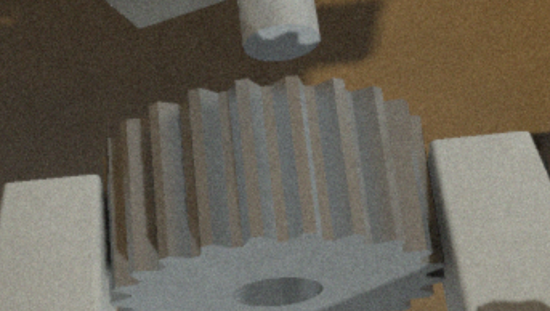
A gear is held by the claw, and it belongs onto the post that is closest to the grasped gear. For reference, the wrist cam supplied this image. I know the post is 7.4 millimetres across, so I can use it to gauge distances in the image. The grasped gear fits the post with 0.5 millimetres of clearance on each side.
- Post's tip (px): (281,43)
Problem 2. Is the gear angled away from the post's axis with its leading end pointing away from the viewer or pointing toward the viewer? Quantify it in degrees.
1 deg toward
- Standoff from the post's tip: 8.5 mm
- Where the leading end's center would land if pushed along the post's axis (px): (250,68)
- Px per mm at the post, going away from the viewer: 4.9
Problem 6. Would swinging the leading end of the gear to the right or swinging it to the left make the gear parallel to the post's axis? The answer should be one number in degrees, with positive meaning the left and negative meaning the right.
+2
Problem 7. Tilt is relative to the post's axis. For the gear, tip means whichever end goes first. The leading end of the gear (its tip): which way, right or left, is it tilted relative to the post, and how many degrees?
Right, 2°
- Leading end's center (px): (261,147)
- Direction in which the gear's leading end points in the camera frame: [-0.06, -0.87, 0.49]
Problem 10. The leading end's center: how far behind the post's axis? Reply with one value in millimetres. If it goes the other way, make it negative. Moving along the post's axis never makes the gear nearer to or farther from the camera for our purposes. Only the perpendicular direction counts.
+4.5
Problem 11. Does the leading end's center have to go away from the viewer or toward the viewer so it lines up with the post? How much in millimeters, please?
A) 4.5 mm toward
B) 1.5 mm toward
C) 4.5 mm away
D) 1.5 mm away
A
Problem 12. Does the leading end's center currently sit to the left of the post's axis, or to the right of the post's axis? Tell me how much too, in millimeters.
3.3 mm left
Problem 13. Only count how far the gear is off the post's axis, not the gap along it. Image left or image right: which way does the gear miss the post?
Image left
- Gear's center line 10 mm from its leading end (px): (272,247)
